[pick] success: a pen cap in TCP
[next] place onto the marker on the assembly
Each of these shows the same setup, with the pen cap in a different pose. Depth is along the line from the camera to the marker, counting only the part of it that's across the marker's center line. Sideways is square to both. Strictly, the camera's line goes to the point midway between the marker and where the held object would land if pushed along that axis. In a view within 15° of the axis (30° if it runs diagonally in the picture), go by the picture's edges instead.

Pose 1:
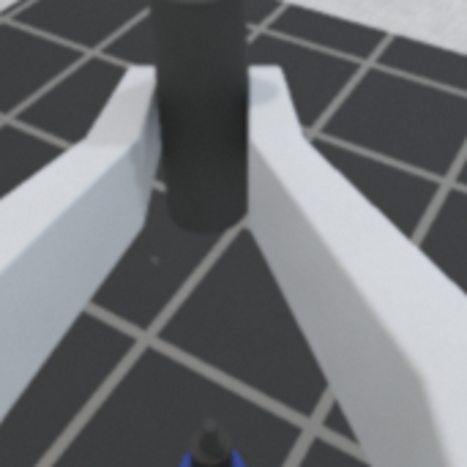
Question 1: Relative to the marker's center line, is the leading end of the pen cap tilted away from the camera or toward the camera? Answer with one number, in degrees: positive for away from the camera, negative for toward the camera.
-1.0
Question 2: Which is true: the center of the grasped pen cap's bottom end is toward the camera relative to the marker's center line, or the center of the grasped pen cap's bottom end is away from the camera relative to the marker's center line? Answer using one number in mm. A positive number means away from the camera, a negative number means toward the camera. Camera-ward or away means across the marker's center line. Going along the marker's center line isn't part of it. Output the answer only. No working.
8
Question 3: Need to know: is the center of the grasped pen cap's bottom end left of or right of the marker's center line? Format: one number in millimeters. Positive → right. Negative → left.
1
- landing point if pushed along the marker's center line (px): [214, 387]
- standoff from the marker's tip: 52 mm

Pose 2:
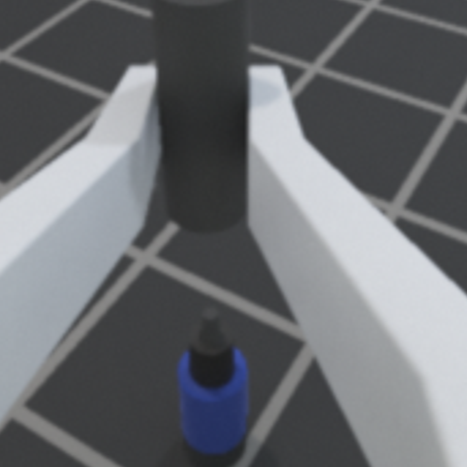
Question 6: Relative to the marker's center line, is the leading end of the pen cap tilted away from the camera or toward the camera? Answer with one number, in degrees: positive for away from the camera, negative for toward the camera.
0.0
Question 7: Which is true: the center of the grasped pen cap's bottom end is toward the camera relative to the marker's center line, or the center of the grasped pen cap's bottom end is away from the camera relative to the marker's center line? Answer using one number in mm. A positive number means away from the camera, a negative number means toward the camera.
0
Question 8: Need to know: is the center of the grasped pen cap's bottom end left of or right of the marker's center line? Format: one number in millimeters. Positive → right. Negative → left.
0
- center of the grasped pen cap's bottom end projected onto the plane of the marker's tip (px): [210, 312]
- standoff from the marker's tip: 29 mm

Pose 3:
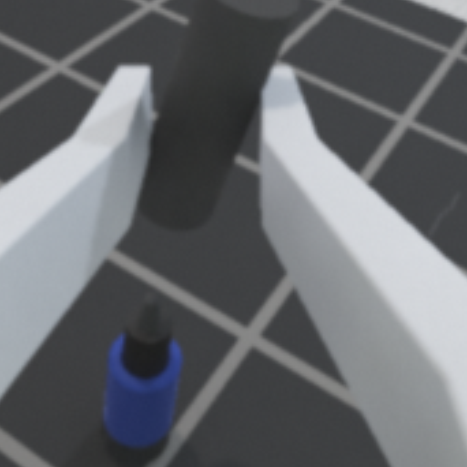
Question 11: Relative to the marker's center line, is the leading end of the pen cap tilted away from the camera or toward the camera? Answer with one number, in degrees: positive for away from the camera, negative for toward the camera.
0.3
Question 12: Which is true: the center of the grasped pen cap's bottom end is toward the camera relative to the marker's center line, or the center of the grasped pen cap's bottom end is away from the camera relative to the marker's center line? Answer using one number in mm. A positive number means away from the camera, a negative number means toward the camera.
5
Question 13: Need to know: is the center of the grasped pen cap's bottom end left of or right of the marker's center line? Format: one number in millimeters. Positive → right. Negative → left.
1
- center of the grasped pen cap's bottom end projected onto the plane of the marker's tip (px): [163, 275]
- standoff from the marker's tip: 20 mm

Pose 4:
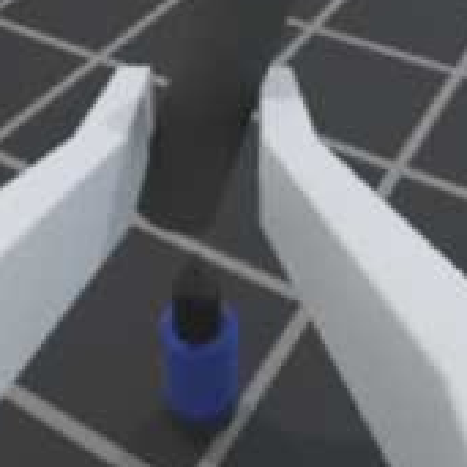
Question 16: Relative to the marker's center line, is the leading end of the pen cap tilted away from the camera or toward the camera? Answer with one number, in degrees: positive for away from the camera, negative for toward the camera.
-7.8
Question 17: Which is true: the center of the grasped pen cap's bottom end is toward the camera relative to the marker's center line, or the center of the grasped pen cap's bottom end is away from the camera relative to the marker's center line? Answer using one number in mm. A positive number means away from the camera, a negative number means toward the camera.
3
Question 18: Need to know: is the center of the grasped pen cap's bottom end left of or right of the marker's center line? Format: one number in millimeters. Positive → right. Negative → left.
-3
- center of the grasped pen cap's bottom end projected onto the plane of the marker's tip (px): [176, 248]
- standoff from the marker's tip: 10 mm

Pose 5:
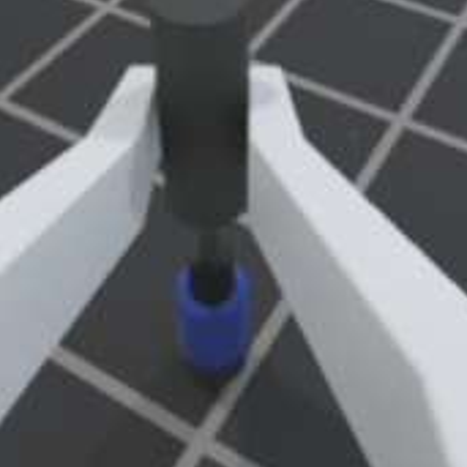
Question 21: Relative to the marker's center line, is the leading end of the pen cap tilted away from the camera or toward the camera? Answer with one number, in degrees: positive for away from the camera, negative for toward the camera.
0.0
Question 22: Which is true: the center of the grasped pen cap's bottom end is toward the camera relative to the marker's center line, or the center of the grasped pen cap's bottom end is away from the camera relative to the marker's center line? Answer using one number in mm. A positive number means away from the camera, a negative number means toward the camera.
0
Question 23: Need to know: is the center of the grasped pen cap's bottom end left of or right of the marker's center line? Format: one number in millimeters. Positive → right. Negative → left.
0
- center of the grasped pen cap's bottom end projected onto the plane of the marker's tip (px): [208, 229]
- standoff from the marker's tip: 9 mm

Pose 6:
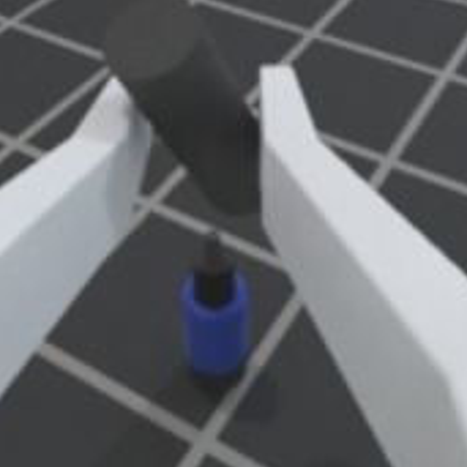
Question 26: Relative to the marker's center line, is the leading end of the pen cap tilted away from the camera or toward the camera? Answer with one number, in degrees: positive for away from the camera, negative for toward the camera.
19.3
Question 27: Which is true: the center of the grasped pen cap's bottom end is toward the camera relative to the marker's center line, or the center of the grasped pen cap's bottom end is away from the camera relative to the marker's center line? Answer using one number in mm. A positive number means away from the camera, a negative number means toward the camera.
-9
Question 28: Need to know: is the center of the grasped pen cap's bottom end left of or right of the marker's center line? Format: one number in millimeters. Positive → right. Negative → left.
6
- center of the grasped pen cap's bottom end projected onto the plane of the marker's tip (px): [243, 271]
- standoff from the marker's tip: 24 mm

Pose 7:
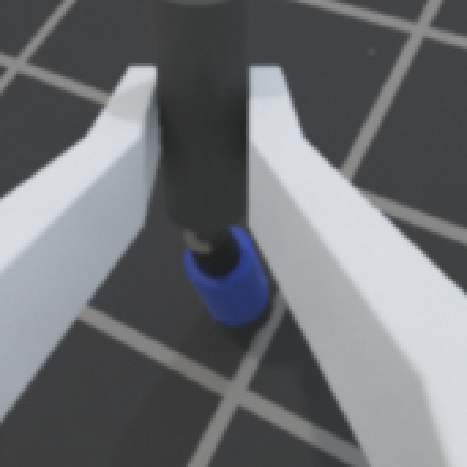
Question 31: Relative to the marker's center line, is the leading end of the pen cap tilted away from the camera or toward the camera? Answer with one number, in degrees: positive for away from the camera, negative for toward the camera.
-11.6
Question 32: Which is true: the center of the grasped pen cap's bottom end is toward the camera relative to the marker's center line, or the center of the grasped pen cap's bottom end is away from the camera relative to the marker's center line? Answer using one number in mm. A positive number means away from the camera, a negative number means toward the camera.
-3
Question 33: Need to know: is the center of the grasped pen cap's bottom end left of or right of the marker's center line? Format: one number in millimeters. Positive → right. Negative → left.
2
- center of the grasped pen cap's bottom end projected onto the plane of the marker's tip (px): [216, 223]
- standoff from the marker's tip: 7 mm

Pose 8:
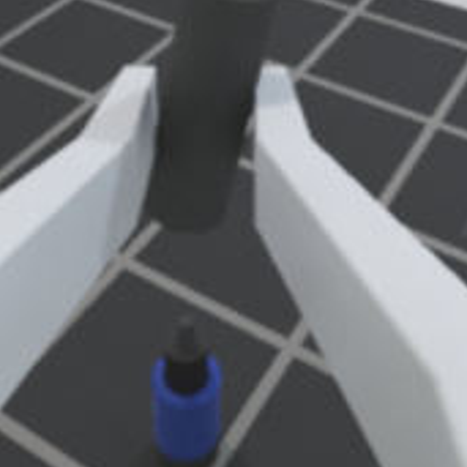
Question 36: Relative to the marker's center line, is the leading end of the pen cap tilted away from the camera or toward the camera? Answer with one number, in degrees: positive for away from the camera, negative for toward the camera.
-2.7
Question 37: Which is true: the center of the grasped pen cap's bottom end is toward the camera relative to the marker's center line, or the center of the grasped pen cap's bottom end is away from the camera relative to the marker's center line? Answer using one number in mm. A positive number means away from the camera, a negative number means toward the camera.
0
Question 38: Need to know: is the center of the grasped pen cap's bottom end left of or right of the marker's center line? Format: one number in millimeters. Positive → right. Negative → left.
0
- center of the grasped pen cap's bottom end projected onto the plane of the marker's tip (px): [186, 319]
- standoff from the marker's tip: 30 mm
